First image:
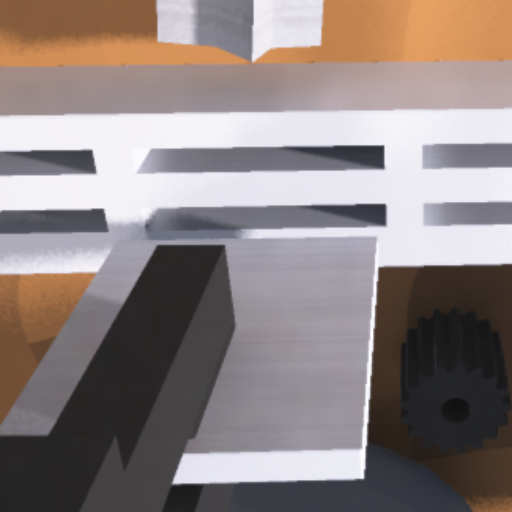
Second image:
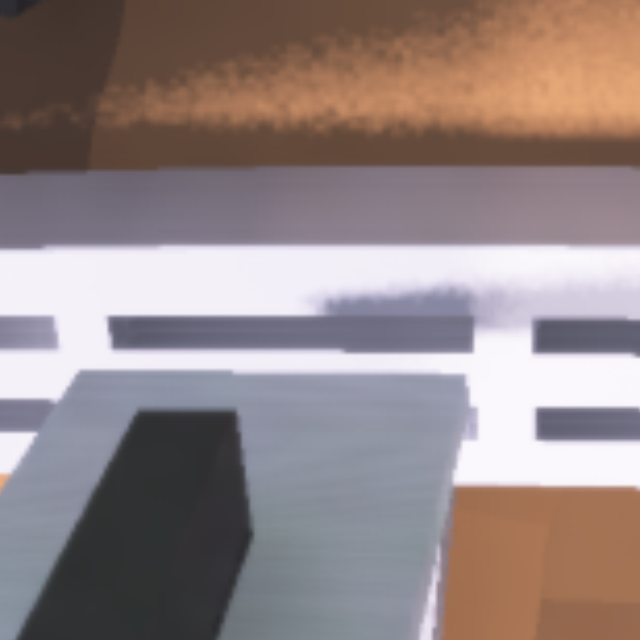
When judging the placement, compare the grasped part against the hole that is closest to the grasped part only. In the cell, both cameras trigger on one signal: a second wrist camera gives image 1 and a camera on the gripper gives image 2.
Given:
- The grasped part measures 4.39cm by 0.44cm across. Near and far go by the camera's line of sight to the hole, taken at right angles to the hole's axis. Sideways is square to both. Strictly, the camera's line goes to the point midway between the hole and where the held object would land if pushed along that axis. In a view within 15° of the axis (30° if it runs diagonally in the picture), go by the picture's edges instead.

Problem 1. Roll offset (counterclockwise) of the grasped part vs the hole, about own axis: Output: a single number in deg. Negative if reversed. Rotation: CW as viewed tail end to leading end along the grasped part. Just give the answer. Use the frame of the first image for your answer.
0
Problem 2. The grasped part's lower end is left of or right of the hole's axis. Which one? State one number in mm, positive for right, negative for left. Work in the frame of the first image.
-1.2
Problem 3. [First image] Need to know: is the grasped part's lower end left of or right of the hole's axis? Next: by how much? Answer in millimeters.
1.2 mm left
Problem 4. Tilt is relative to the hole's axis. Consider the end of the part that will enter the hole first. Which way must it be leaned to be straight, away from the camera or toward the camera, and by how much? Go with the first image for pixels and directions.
Toward the camera, 2°
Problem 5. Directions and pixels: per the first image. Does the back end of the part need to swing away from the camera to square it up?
Yes
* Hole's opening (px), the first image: [265, 217]
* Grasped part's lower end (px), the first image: [249, 249]
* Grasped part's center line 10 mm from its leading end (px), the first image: [240, 276]
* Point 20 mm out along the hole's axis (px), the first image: [250, 270]
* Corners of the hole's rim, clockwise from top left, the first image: [141, 208], [386, 203], [387, 226], [145, 231]
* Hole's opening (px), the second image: [286, 333]
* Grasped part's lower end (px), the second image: [269, 387]
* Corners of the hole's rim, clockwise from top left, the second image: [106, 315], [473, 316], [474, 353], [111, 351]
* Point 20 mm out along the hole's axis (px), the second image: [244, 413]
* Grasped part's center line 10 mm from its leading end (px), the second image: [248, 434]
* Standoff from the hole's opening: 13.3 mm
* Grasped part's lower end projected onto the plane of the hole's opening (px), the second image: [295, 336]
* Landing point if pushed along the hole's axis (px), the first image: [259, 215]
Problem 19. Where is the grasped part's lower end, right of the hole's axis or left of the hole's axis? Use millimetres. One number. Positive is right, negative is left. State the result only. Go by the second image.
1.1
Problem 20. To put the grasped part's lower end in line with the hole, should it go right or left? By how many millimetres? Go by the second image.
1.1 mm left
